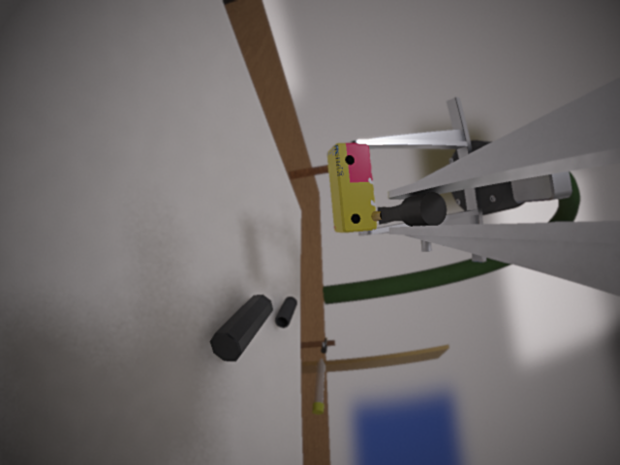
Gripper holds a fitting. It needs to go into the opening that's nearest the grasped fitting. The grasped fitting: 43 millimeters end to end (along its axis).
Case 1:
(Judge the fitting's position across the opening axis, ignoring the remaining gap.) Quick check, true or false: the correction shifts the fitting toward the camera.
True
